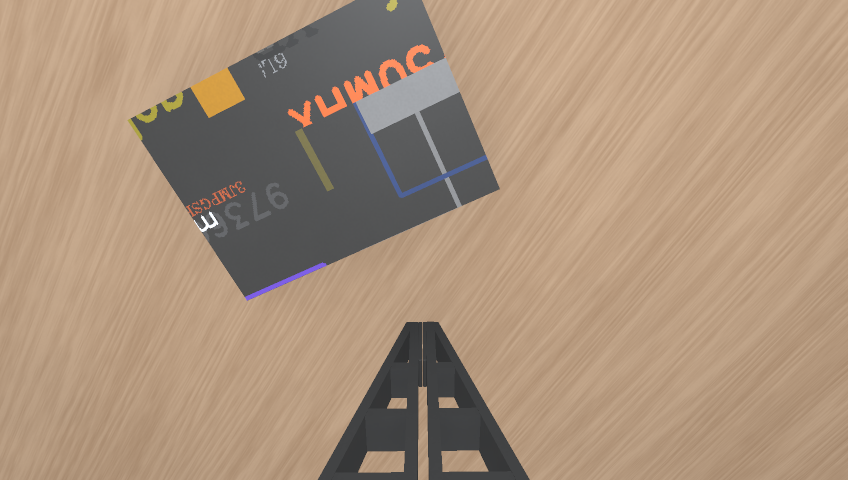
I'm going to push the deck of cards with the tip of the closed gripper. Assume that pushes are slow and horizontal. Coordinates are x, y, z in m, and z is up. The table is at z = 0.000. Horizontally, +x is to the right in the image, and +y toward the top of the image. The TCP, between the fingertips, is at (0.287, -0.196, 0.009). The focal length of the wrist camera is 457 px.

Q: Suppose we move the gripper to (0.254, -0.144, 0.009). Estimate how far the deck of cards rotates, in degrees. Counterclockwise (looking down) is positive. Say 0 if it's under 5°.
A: -17
